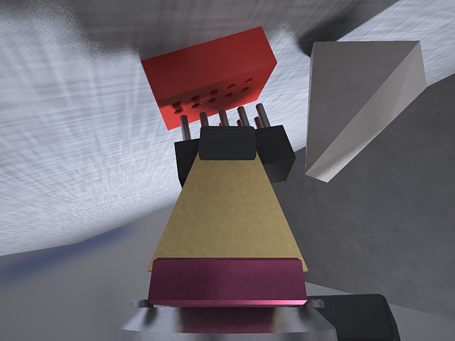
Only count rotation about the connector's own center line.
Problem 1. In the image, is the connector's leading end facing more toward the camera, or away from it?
away
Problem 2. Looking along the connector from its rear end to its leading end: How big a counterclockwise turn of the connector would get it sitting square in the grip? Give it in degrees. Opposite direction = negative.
0.0
